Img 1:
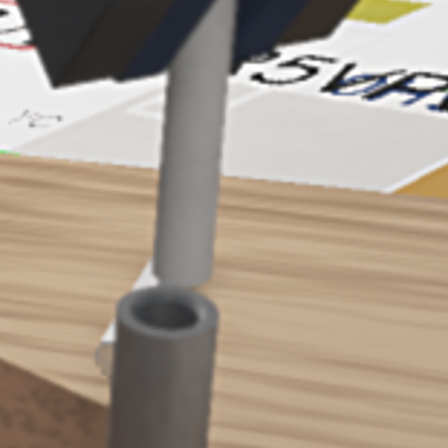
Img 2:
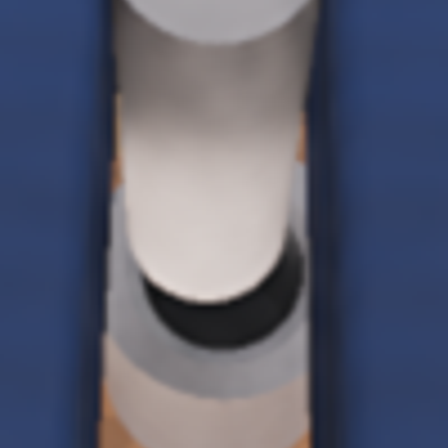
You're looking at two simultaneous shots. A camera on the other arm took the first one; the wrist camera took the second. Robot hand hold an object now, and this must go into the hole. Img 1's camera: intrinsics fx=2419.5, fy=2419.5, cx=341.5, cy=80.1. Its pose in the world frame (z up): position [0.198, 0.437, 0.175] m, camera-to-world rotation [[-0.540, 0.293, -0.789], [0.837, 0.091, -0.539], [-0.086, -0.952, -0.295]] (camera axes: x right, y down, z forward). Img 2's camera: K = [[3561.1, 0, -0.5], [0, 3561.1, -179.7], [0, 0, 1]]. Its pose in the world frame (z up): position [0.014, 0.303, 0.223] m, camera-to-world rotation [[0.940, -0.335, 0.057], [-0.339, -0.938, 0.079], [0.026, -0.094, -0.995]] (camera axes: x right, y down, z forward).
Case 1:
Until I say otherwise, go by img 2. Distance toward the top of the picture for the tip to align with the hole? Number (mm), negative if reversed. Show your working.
Tip at [206, 221], hole at [222, 267]
Gap along the axis ≈ 4.7 mm
Pushed straight in, it lands at [205, 244]
Its miss has a component of 23.3 px toward the top of the picture
Scale that way ≈ 25.54 px/mm
Offset = 23.3 / 25.54 = 0.9 mm
=> -0.9
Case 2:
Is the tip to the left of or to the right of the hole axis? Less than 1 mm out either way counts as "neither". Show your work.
Tip at [206, 221], hole at [222, 267]
Gap along the axis ≈ 4.7 mm
Pushed straight in, it lands at [205, 244]
Its miss has a component of 16.9 px to the left
Scale that way ≈ 25.8 px/mm
Offset = 16.9 / 25.8 = 0.7 mm
=> neither
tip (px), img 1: [181, 272]
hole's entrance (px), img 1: [167, 311]
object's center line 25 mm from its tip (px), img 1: [200, 39]
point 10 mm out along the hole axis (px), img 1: [174, 222]
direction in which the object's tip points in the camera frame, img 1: [-0.10, 0.91, 0.40]
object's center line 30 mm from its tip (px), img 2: [213, 30]
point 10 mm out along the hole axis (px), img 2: [226, 218]
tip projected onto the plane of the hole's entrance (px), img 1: [178, 313]
